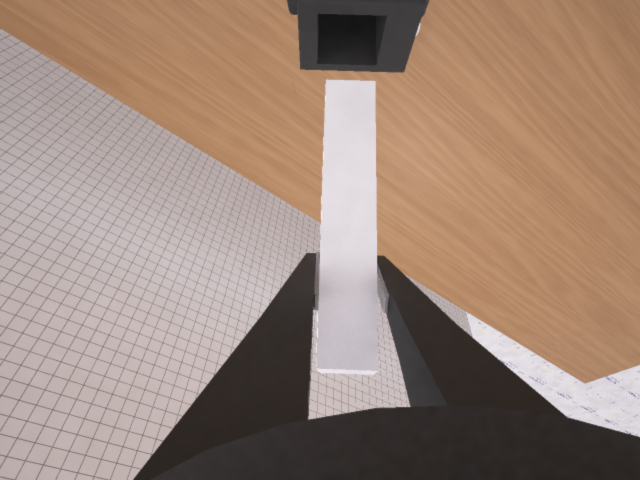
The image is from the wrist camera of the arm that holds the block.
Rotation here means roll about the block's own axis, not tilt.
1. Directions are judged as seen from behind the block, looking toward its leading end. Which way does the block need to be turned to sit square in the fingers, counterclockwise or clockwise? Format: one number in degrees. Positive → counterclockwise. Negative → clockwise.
0.0
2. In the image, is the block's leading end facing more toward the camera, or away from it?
away
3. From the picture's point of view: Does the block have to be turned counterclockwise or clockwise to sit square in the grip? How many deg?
0.0°
